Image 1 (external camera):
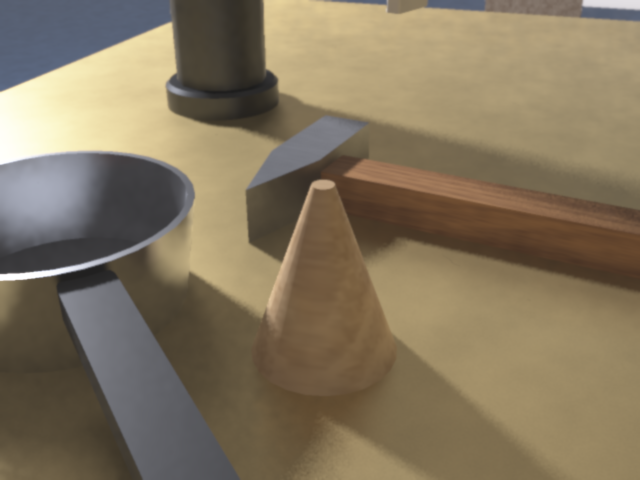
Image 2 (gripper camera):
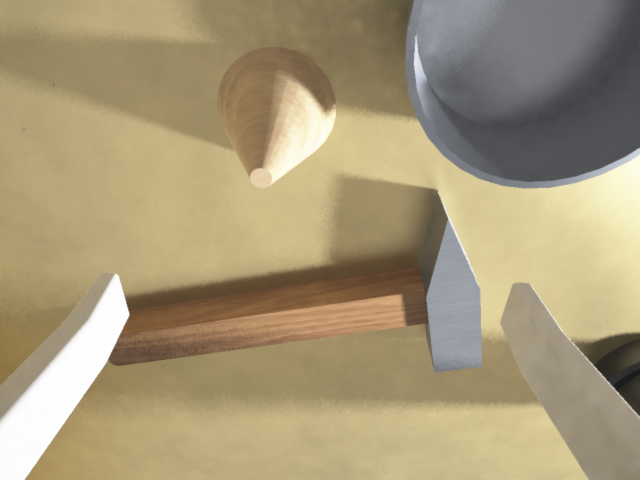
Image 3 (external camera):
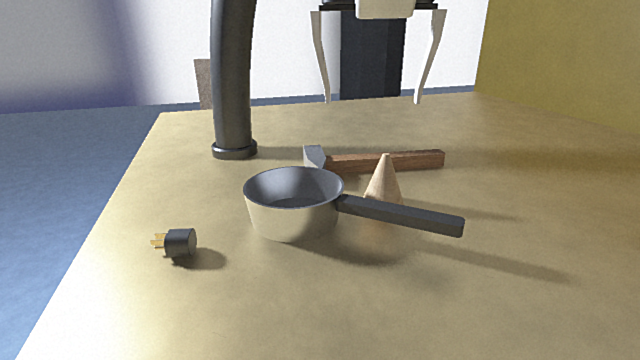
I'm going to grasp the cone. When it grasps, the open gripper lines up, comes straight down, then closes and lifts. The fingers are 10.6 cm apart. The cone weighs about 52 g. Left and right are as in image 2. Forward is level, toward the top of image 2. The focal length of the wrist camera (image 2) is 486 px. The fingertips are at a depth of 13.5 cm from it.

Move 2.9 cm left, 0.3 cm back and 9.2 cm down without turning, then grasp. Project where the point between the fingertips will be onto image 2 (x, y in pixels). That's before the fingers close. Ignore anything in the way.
(252, 160)

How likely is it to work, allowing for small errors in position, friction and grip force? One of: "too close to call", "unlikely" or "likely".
likely
